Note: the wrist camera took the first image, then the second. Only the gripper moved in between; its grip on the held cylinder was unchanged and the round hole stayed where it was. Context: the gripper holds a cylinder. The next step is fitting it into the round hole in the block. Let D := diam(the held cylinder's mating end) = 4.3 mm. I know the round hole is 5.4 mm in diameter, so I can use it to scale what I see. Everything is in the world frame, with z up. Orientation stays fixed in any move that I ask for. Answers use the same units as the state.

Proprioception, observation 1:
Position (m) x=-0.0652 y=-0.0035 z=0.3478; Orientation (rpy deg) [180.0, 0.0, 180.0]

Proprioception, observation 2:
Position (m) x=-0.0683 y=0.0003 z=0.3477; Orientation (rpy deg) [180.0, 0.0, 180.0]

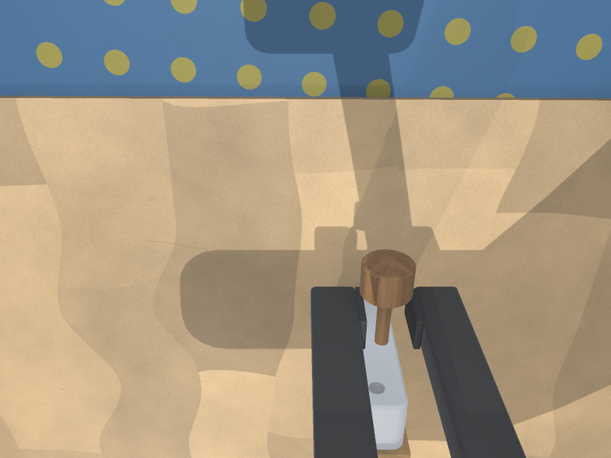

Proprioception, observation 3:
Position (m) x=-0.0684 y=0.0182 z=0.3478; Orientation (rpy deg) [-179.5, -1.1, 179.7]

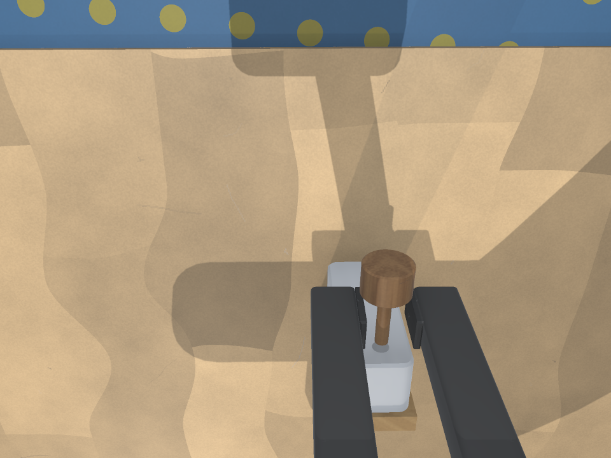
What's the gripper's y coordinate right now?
0.0182 m
